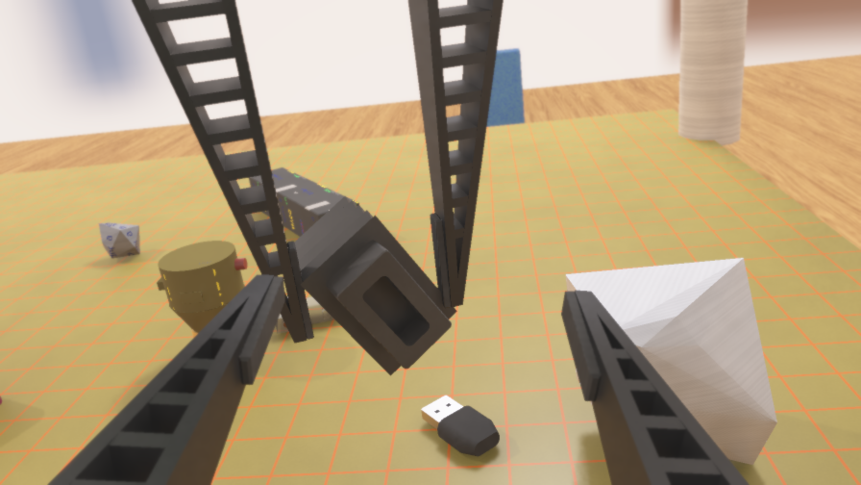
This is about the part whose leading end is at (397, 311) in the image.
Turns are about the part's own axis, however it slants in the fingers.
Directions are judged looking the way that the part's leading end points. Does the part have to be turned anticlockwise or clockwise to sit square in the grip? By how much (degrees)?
Anticlockwise, 30°
